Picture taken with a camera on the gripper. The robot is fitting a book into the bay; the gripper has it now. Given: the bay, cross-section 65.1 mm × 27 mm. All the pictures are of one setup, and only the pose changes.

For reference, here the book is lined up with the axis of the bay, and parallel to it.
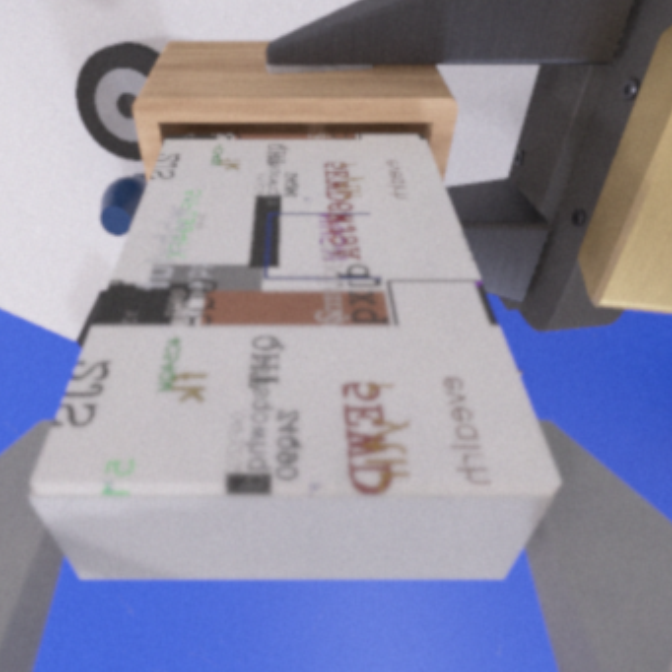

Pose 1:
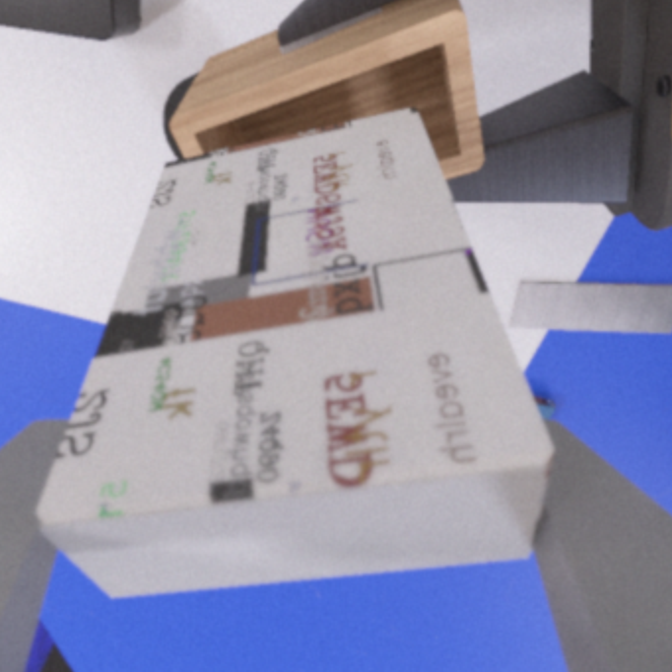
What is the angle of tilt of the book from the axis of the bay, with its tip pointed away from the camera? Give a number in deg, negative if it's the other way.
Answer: +2
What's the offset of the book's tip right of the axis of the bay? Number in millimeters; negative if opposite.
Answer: -6.2
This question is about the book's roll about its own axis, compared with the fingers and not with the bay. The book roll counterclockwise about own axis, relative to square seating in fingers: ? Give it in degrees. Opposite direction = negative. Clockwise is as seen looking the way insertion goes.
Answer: +12
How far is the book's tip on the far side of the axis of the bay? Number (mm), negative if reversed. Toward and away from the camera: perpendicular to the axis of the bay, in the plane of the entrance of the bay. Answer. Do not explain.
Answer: +4.6
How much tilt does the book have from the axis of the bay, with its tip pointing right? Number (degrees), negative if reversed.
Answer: -5
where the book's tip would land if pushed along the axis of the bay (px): (300, 157)

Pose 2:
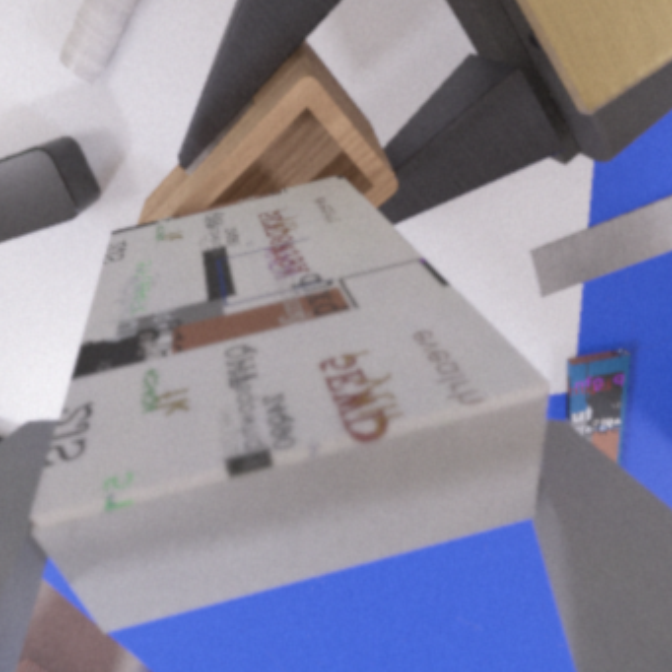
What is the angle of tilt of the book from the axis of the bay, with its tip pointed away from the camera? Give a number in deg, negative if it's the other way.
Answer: +9
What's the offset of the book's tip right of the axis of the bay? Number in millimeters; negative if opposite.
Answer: -4.1
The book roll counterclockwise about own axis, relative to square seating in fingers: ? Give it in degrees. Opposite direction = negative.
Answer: +11
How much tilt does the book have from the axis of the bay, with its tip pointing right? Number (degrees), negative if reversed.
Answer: -7
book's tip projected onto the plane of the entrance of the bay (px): (238, 231)

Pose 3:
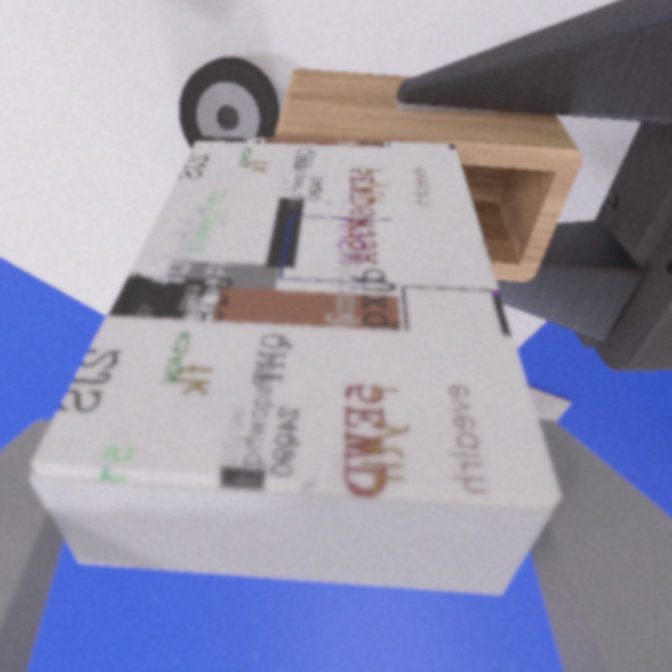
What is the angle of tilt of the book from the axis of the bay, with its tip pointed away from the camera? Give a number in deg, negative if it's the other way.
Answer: +1
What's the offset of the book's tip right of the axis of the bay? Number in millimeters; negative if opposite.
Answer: -23.2
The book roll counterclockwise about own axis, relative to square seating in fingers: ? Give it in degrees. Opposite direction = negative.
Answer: 0
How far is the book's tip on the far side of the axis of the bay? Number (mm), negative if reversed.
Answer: -11.2
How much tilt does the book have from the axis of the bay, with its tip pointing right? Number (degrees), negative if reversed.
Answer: 0
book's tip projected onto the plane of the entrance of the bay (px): (324, 178)

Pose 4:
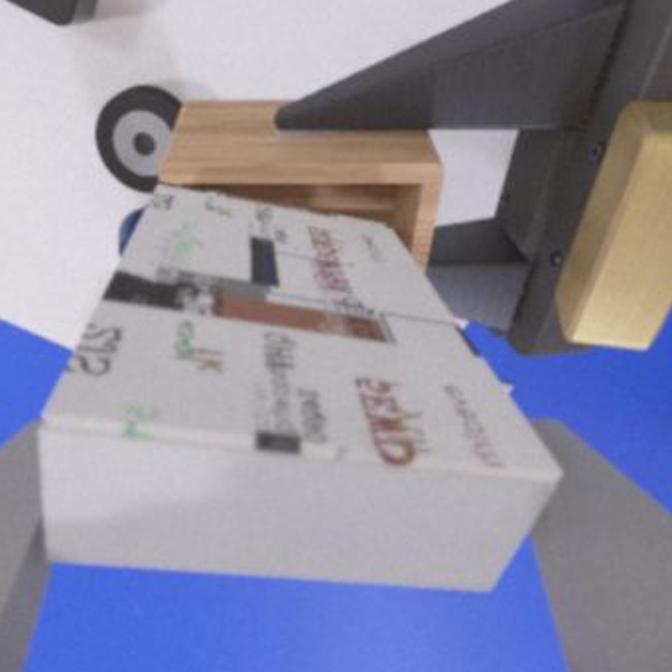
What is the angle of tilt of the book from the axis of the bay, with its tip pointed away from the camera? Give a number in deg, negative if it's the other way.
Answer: +12
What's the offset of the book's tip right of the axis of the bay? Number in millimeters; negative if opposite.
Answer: -8.4
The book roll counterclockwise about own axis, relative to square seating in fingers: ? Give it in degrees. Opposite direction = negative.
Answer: -12
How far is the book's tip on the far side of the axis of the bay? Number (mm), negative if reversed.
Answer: -0.2
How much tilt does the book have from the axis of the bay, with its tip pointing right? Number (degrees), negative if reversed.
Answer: -4
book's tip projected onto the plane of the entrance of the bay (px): (271, 227)

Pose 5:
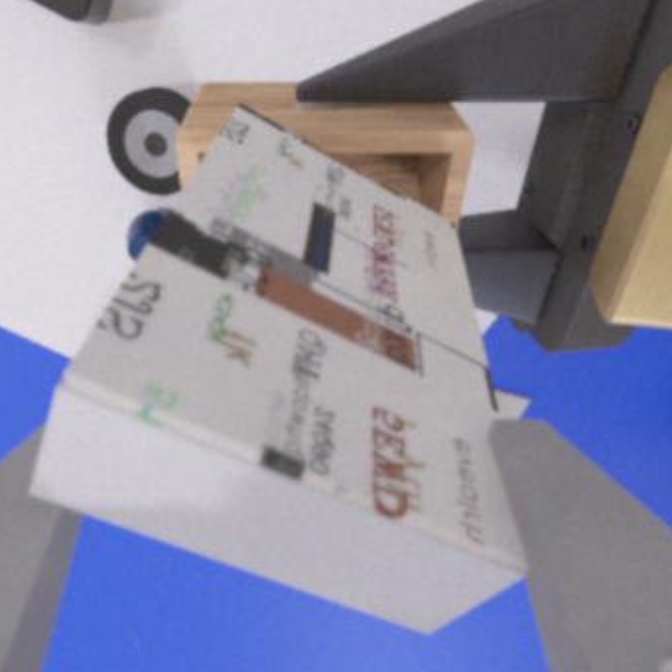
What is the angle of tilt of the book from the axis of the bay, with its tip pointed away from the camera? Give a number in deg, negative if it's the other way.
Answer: +1
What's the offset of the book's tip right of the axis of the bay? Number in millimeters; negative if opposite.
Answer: +2.0
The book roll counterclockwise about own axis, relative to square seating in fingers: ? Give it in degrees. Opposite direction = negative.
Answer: -26
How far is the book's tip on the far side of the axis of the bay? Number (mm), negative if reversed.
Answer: -2.4
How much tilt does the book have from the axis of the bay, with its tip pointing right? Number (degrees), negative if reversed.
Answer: +6
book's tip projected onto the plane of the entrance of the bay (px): (329, 194)

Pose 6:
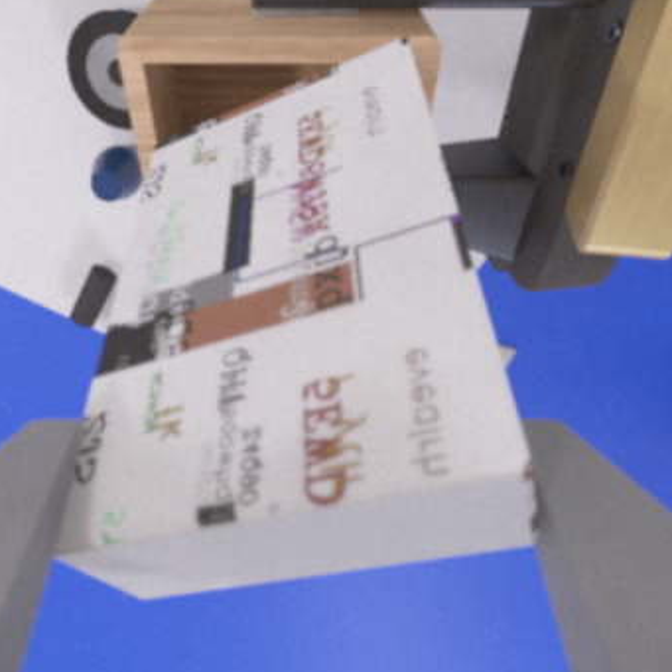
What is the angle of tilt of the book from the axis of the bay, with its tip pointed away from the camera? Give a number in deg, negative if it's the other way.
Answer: -8
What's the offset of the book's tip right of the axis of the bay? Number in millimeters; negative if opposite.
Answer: +2.6
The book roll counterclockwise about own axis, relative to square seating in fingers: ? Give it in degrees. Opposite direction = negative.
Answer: +22
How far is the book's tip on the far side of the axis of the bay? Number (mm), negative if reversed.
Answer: -1.0
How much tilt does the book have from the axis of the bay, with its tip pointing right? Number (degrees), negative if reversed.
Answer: -1
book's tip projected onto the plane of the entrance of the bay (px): (291, 119)
